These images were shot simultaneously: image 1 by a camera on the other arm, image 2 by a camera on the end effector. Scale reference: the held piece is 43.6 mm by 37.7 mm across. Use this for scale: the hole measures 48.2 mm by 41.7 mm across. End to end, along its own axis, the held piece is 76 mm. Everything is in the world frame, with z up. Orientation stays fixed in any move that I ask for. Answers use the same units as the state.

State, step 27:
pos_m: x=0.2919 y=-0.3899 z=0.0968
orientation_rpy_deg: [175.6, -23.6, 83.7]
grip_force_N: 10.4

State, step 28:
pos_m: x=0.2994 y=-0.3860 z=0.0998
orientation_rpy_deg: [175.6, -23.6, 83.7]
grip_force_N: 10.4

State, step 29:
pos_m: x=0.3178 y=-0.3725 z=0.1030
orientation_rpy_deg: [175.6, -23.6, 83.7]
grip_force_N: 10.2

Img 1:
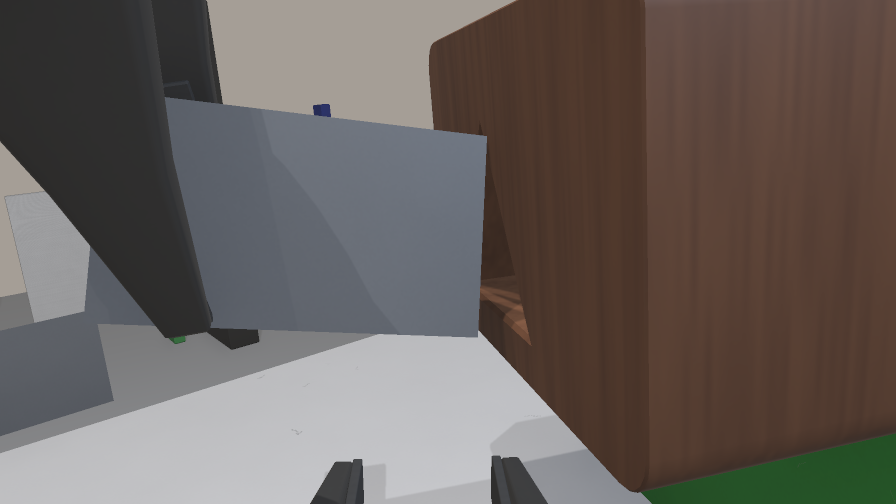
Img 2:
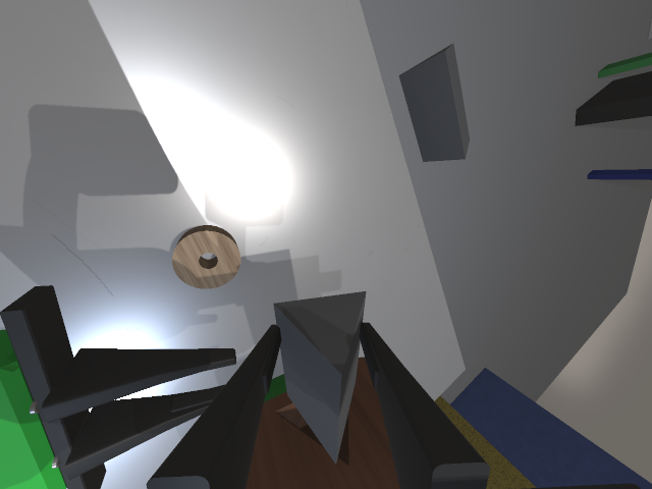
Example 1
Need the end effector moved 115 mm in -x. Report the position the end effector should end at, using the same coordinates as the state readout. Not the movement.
x=0.2028 y=-0.3725 z=0.1030

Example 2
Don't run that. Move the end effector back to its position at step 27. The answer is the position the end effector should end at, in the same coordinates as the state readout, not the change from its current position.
x=0.2919 y=-0.3899 z=0.0968
